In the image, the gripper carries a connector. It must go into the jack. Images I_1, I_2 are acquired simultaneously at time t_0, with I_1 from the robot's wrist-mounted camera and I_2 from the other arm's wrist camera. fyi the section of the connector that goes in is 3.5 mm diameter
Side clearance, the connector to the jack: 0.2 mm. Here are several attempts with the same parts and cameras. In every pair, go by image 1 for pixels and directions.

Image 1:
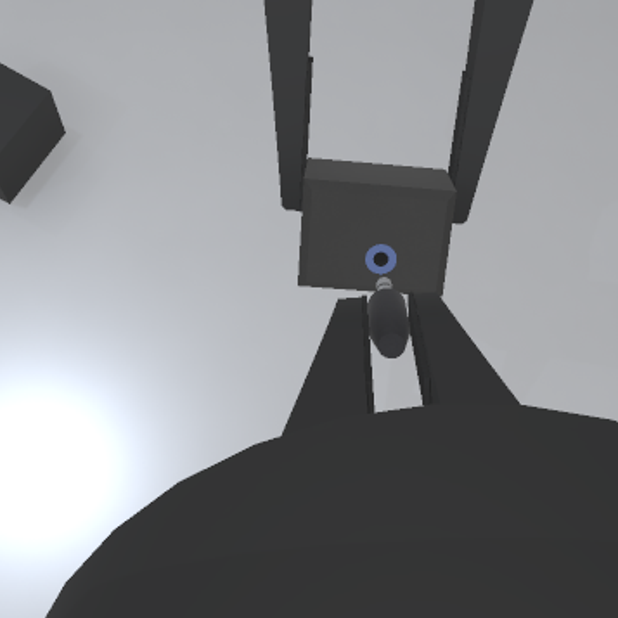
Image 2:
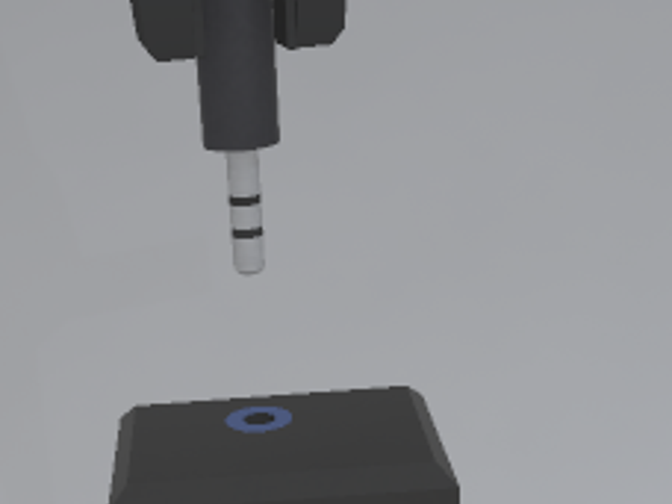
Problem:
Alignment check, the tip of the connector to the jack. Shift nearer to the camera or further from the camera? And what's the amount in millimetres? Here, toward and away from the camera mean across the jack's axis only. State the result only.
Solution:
0.0 mm
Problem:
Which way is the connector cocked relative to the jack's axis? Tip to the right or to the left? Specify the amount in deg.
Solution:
0°
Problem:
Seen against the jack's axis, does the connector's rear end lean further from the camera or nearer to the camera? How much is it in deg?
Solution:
0°
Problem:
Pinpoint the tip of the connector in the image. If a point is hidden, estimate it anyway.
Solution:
[383, 283]
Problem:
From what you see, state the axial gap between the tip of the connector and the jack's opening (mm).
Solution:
17.6 mm

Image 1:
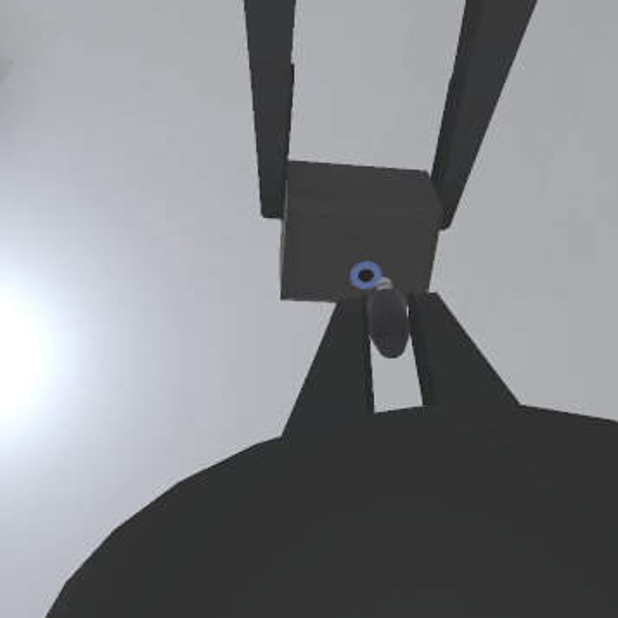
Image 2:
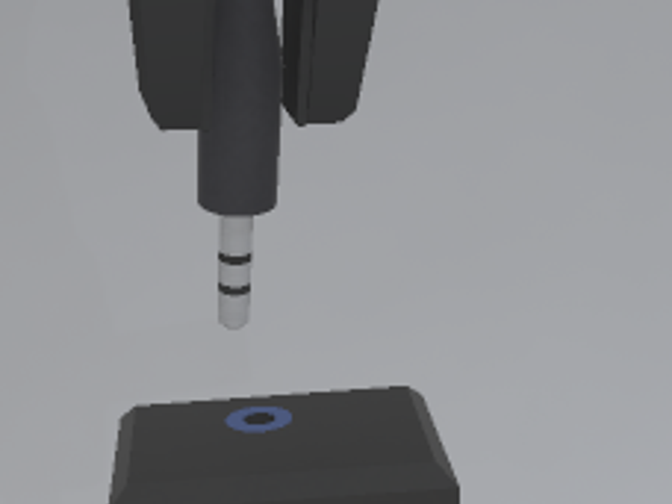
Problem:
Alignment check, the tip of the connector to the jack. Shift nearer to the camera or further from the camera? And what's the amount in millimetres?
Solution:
Further, 4.7 mm
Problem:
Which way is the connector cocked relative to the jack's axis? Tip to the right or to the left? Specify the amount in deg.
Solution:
Right, 2°
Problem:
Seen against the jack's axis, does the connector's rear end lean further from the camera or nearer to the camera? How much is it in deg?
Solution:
Nearer, 10°
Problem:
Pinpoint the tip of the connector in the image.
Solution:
[383, 283]
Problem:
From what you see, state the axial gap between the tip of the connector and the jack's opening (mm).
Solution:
13.5 mm

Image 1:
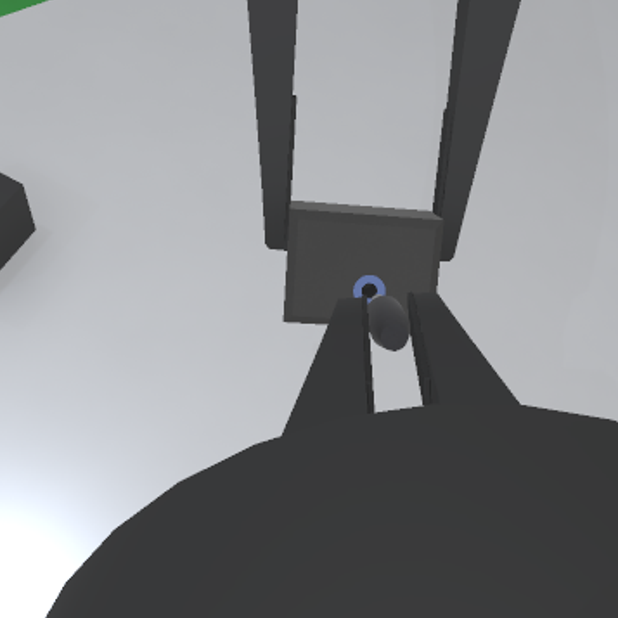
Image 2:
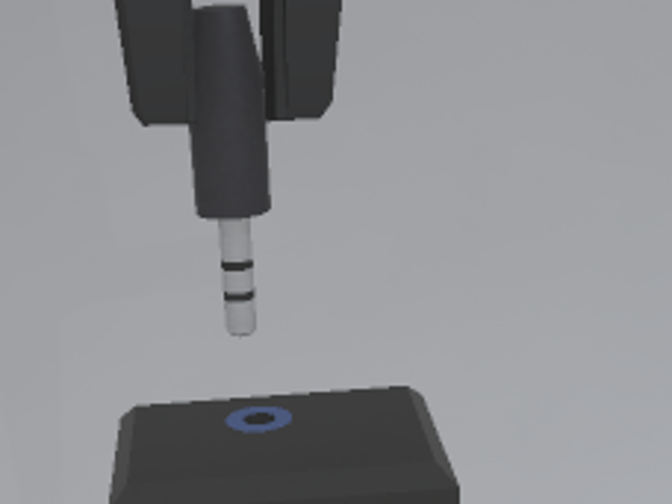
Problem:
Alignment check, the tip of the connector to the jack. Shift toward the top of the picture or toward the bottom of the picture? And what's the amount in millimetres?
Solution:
Up, 0.4 mm
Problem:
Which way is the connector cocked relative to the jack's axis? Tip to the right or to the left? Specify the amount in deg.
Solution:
0°
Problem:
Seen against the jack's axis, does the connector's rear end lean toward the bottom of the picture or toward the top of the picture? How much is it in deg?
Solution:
0°
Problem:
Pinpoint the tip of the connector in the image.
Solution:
[378, 301]
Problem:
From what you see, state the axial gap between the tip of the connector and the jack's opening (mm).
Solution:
10.5 mm

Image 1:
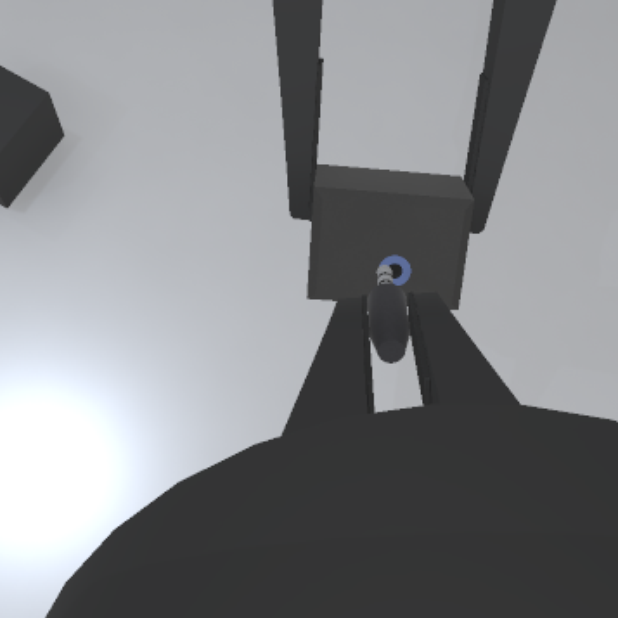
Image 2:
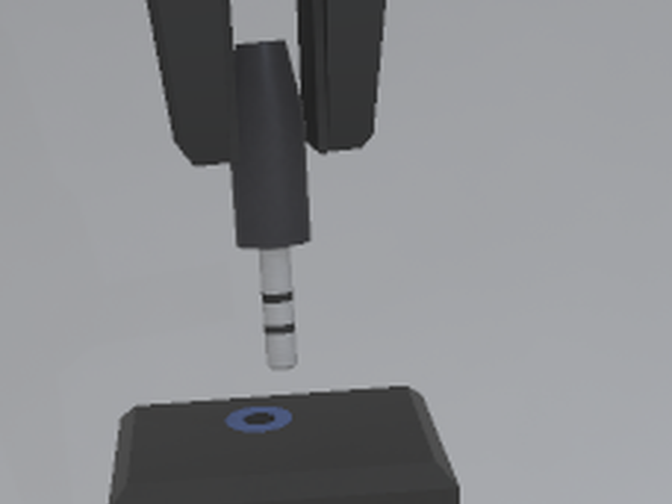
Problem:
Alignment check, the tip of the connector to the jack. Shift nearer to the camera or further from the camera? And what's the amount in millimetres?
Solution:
Further, 2.9 mm
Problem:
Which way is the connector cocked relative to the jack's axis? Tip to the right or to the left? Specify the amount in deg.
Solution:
Right, 1°
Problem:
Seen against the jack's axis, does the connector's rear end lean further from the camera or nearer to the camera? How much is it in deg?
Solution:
Further, 7°
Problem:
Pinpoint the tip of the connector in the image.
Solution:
[384, 270]
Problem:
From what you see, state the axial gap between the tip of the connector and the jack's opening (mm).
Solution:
6.9 mm

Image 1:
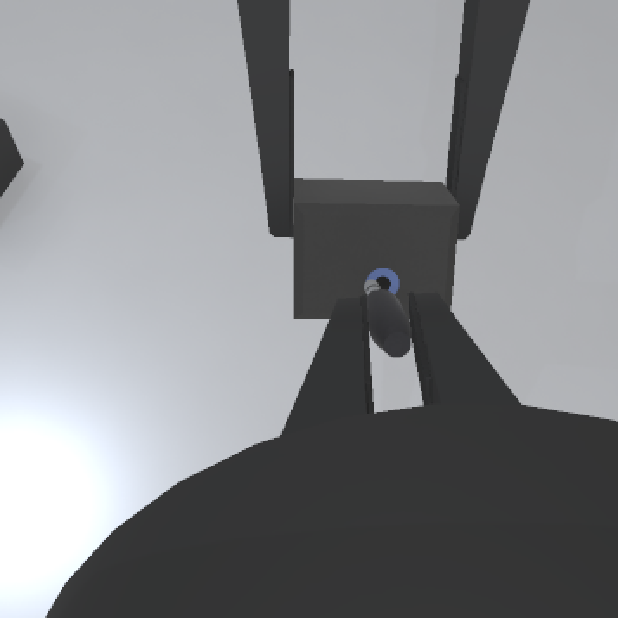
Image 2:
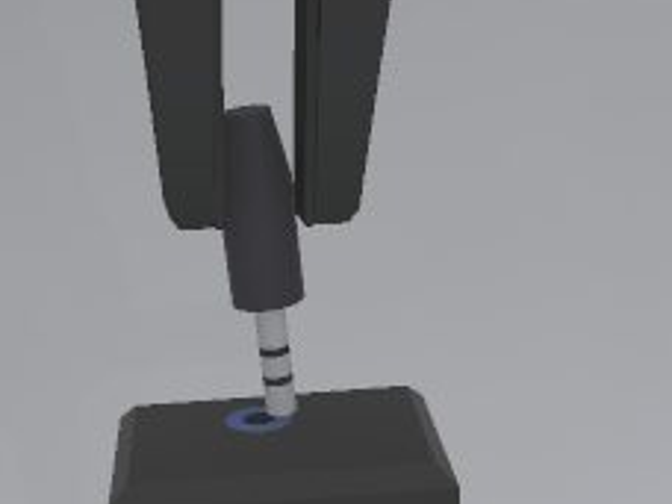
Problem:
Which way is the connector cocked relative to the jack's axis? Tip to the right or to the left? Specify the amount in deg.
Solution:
Left, 4°
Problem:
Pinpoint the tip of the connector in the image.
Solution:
[370, 285]
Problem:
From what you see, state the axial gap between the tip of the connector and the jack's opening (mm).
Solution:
0.2 mm
